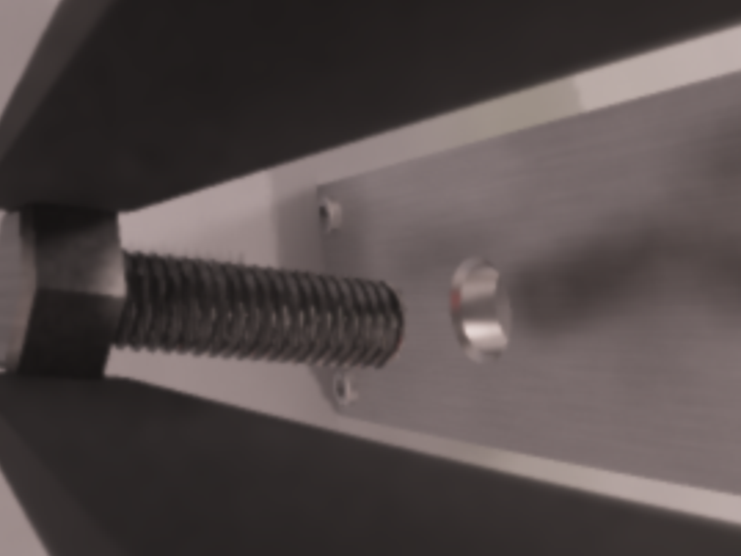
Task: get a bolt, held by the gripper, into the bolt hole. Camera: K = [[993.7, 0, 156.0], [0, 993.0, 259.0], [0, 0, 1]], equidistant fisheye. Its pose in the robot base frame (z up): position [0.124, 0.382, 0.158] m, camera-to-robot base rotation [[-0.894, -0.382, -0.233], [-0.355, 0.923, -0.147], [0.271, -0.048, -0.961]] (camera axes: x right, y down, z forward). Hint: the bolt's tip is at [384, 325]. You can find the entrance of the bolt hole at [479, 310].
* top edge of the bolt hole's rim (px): [472, 265]
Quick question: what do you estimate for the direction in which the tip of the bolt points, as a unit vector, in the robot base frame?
[-0.96, -0.28, -0.09]
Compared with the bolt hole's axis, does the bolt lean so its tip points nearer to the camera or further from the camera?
further
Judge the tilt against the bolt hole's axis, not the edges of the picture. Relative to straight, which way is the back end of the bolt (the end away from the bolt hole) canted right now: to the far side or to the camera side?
Camera side
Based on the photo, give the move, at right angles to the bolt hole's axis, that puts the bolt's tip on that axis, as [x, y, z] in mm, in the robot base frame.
[0.3, -0.5, 4.4]
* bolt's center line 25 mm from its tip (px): [211, 308]
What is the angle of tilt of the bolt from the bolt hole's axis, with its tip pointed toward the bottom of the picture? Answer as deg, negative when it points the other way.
11
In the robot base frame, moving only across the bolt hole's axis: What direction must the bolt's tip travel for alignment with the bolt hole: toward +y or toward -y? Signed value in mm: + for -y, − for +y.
1
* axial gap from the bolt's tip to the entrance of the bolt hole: 12 mm
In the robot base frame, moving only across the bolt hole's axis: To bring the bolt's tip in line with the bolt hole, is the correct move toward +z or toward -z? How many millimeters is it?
4 mm +z
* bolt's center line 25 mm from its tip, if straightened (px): [204, 349]
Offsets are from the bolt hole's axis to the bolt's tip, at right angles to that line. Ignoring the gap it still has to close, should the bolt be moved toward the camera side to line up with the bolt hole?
Yes
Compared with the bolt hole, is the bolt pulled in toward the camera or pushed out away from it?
Pushed out
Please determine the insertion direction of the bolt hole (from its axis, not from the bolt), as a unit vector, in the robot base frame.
[-0.89, -0.46, 0.00]
